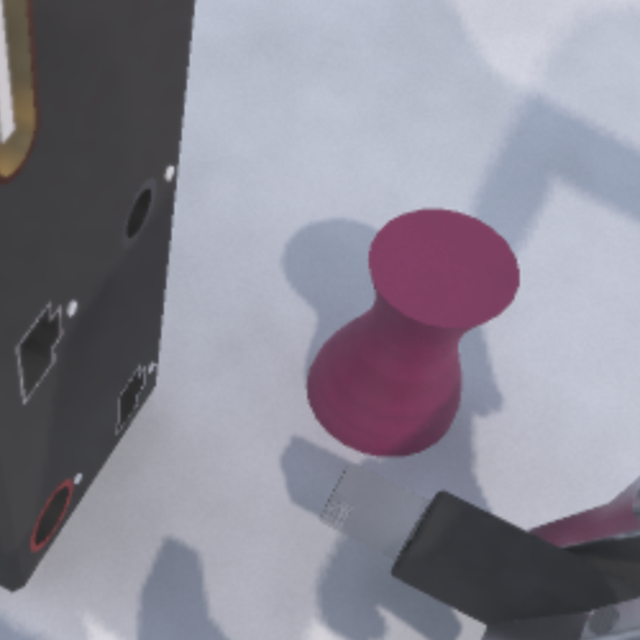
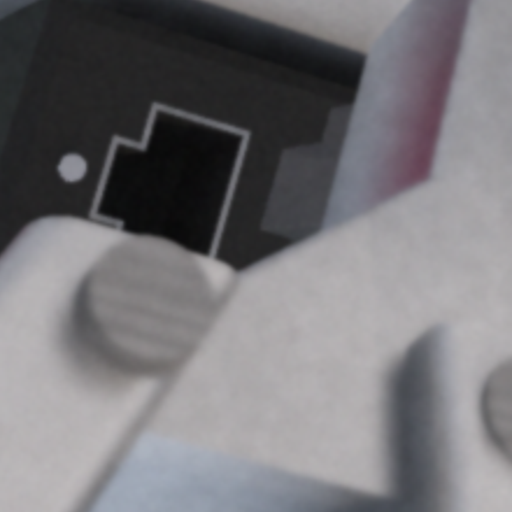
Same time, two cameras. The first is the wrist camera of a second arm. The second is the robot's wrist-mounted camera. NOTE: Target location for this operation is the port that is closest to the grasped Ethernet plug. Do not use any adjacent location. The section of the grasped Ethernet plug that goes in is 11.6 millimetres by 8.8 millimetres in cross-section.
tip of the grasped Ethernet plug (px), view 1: [333, 491]
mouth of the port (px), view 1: [128, 400]
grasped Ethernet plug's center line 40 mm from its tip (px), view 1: [555, 604]
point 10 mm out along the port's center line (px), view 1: [175, 424]
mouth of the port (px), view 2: [178, 198]
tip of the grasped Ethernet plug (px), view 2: [351, 215]
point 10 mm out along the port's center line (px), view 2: [217, 192]
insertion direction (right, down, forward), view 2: [-0.47, 0.18, 0.86]
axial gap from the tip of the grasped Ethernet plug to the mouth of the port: 41 mm
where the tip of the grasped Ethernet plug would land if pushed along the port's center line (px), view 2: [166, 236]
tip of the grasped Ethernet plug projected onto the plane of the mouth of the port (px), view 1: [128, 391]
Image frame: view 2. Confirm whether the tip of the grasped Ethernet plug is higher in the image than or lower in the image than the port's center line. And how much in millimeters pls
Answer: lower, 3 mm
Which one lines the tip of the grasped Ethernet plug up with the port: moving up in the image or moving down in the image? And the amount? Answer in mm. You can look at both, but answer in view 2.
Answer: up, 3 mm
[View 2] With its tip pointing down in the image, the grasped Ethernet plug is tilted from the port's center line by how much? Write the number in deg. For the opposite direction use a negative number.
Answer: 0
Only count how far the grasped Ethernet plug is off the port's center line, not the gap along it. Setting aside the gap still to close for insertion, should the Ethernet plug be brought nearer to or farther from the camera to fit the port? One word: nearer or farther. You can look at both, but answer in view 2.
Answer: farther
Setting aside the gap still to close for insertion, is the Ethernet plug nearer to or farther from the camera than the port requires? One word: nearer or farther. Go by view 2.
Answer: nearer
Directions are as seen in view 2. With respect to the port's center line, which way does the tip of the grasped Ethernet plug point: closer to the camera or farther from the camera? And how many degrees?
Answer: closer, 1°
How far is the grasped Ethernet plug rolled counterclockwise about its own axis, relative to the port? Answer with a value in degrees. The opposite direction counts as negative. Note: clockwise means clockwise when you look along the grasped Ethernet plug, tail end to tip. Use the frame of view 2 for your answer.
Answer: -1
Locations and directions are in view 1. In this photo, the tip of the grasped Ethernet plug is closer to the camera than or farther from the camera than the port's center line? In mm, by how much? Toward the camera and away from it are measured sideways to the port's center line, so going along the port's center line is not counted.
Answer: closer, 3 mm
